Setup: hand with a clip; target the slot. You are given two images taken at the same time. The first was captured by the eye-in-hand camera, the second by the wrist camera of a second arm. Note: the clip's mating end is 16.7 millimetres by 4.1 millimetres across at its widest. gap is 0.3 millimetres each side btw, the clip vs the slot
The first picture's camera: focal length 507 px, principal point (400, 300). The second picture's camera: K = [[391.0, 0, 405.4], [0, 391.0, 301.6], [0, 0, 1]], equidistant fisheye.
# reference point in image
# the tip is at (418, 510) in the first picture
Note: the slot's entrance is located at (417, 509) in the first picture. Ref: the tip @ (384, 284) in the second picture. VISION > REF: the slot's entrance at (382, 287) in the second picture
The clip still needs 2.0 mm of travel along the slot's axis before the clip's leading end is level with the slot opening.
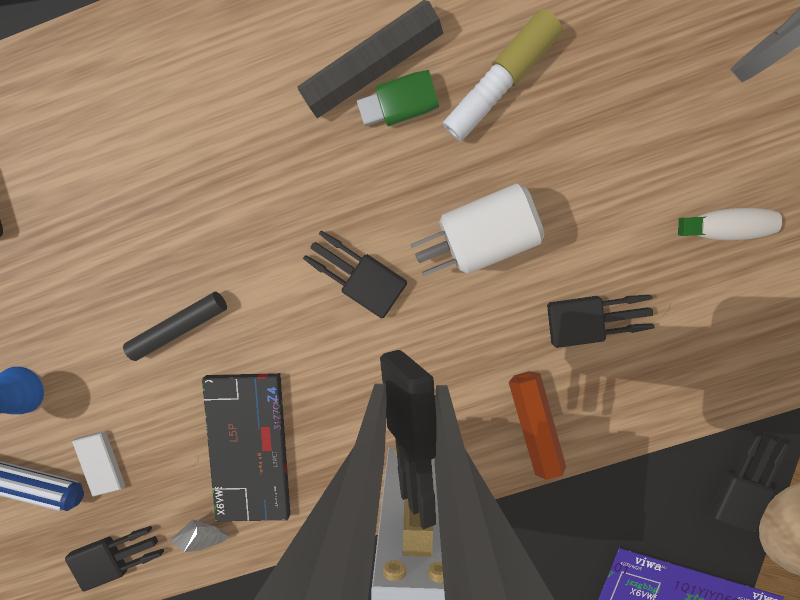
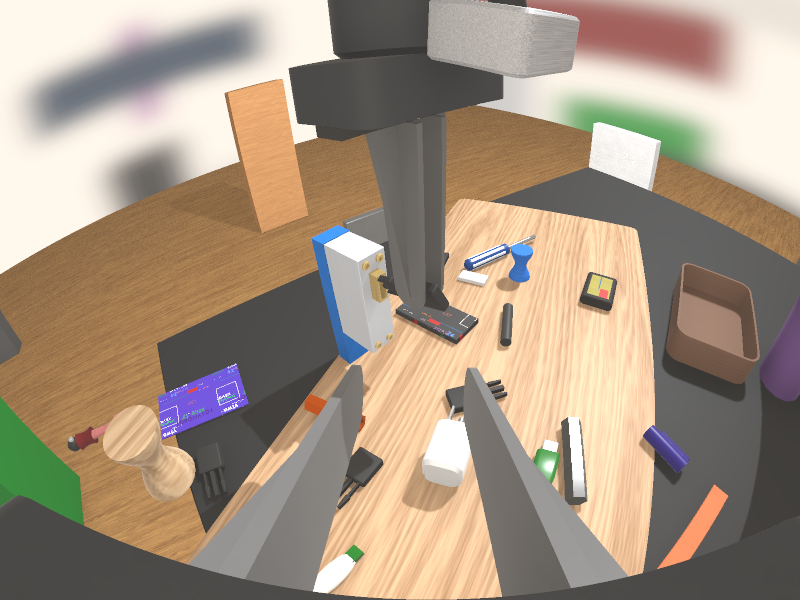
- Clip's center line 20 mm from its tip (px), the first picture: (412, 449)
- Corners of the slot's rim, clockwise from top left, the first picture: (409, 493), (425, 494), (426, 527), (409, 526)
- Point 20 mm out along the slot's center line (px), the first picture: (419, 444)
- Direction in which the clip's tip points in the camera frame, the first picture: [0.08, 0.95, 0.30]
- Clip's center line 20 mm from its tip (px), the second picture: (408, 290)
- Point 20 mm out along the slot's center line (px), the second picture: (404, 299)
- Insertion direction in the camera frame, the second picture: [-0.72, -0.39, 0.58]
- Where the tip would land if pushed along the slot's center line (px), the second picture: (382, 283)
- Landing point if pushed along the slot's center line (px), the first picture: (417, 516)

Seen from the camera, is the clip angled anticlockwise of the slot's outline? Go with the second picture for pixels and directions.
Yes

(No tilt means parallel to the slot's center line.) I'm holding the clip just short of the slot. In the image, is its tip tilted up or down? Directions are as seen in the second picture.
Down

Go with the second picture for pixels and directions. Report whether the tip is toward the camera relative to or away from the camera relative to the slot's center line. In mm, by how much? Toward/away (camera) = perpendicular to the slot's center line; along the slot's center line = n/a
Toward, 2.8 mm

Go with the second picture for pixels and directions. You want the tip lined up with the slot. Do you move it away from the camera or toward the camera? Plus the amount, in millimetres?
Away, 2.8 mm

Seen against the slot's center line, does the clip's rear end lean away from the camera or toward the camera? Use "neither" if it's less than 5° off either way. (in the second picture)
neither

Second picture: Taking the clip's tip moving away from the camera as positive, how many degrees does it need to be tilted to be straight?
-3°

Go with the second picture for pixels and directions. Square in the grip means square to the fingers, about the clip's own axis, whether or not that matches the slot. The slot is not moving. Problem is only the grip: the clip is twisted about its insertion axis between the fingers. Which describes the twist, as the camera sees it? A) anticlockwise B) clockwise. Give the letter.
A

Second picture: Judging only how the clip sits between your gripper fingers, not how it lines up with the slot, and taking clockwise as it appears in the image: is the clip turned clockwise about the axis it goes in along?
No

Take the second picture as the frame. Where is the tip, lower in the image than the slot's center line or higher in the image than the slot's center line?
Higher
